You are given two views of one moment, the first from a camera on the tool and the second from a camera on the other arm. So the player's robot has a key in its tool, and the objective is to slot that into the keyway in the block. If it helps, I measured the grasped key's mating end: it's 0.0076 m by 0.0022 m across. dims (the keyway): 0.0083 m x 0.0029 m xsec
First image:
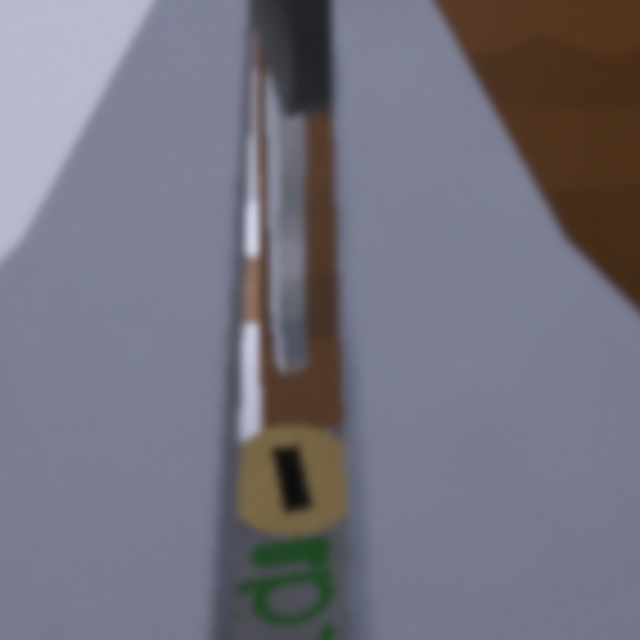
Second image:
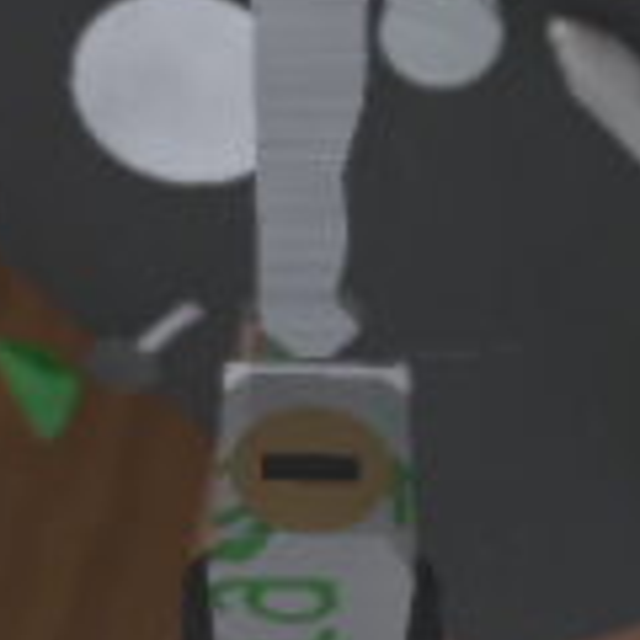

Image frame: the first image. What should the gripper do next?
It's lined up and straight, so push it straight in.

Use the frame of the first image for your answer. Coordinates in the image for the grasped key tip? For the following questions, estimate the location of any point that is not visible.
[290, 362]

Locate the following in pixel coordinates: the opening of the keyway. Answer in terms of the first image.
[291, 478]

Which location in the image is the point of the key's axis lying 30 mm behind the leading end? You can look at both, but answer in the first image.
[285, 88]

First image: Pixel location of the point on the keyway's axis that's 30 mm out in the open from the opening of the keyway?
[287, 229]

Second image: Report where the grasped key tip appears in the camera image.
[312, 346]

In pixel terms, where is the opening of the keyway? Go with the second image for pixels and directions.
[310, 467]

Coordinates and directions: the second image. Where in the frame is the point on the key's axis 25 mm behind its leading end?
[317, 63]

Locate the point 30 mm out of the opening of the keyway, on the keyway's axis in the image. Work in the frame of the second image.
[315, 185]

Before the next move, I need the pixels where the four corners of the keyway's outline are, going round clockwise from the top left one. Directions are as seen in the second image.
[261, 452], [360, 455], [360, 483], [259, 480]

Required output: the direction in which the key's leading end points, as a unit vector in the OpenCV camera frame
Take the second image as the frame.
[0.01, 0.61, 0.79]

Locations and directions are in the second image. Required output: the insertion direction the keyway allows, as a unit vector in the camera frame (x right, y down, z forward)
[0.02, 0.61, 0.79]

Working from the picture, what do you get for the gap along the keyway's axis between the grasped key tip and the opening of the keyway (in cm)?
1.46 cm

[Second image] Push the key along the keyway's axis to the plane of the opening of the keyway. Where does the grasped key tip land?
[310, 467]

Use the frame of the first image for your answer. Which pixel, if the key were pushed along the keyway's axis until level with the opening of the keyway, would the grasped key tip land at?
[292, 478]
